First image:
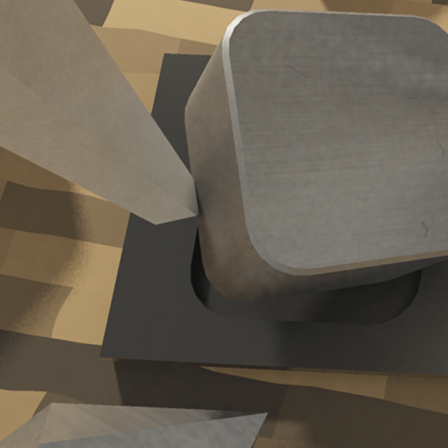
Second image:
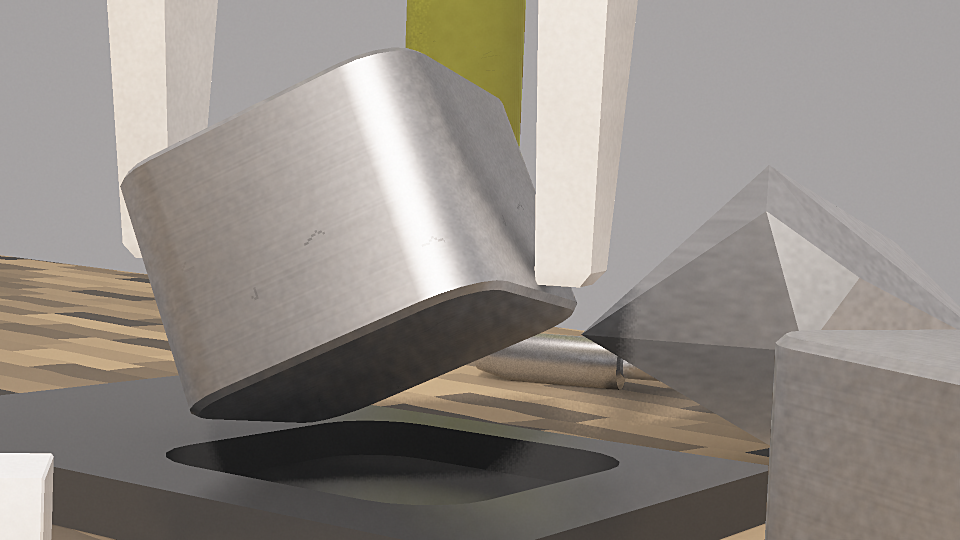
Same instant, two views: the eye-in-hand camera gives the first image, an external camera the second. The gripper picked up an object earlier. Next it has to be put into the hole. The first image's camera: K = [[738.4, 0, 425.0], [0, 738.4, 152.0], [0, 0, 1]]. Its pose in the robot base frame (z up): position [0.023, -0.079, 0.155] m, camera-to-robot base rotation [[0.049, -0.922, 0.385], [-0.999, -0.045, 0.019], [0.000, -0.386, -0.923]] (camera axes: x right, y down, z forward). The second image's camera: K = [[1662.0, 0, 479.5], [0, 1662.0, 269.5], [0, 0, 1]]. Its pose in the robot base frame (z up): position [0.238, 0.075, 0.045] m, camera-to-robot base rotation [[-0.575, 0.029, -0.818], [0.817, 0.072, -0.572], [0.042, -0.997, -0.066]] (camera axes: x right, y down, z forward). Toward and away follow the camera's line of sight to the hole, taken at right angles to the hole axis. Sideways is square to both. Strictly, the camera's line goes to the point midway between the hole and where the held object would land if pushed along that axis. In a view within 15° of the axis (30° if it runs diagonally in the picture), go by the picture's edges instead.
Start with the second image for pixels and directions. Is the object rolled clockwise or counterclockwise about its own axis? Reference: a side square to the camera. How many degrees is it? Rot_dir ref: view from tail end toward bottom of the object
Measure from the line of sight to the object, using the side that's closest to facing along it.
21 degrees clockwise
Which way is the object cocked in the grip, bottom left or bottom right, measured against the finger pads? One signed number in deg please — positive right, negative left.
26
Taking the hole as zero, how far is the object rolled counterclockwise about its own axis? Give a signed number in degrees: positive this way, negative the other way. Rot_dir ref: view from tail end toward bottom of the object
16
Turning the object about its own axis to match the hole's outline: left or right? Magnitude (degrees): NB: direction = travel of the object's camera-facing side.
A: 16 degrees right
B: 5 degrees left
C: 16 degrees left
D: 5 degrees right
C
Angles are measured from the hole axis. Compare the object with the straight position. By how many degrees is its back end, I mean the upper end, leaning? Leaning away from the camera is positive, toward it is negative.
+19°
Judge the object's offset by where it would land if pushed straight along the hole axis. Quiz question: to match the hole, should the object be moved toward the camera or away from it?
Away from it
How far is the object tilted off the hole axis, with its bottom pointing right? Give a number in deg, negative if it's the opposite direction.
21
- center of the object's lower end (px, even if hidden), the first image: [304, 182]
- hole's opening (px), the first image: [312, 208]
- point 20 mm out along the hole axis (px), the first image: [297, 174]
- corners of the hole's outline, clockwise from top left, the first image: [219, 103], [429, 112], [418, 327], [181, 315]
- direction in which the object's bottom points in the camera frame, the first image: [-0.46, 0.30, 0.83]
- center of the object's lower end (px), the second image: [394, 362]
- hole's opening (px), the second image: [396, 457]
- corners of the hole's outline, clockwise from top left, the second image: [130, 454], [368, 415], [648, 459], [434, 513]
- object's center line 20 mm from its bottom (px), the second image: [345, 219]
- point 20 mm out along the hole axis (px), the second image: [402, 301]
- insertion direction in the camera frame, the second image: [-0.04, 1.00, 0.07]
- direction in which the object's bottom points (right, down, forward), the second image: [0.33, 0.92, -0.23]
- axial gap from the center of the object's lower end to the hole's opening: 12.3 mm
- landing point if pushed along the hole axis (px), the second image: [390, 458]
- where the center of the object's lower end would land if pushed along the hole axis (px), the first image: [313, 202]
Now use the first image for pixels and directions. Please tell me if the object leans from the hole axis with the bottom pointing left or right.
left
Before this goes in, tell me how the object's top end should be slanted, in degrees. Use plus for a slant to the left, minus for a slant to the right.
+24°
